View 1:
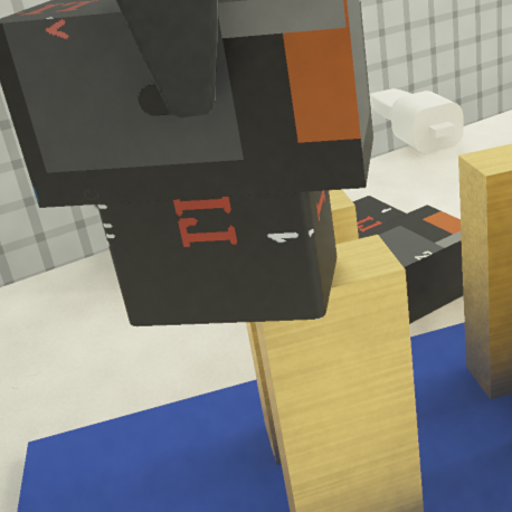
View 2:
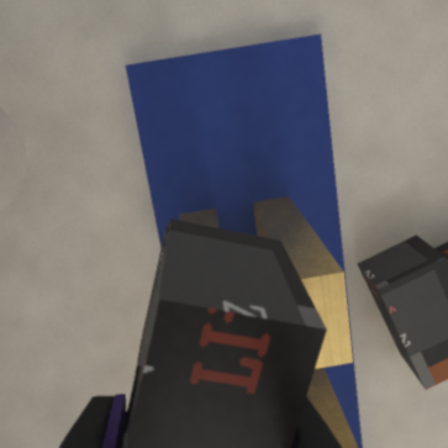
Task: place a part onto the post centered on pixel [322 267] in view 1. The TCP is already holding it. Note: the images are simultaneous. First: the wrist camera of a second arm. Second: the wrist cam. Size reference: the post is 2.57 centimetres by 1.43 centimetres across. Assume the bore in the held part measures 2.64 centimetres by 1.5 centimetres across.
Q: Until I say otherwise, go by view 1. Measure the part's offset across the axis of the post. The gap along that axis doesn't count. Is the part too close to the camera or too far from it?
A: Too close
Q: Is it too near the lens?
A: Yes
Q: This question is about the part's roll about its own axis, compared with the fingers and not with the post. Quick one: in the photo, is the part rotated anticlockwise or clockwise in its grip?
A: It's rotated clockwise in its grip.
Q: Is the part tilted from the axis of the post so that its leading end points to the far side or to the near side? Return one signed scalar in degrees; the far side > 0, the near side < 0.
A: 0
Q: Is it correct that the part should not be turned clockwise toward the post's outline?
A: Yes
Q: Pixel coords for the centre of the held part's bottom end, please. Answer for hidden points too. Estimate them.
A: x=239, y=288
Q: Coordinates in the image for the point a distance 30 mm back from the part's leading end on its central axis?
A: x=207, y=122
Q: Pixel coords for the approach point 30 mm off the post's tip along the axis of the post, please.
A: x=301, y=106
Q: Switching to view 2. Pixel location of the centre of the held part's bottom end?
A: x=195, y=288
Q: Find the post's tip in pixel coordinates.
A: x=208, y=341
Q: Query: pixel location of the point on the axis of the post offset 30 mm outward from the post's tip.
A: x=214, y=446
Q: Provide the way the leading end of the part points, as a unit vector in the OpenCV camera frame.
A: [-0.05, -0.20, 0.98]
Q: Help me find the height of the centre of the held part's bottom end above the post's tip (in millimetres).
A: 0 mm
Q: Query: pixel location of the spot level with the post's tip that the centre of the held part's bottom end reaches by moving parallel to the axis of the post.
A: x=195, y=288
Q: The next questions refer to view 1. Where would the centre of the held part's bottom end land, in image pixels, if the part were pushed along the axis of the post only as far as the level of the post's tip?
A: x=239, y=290
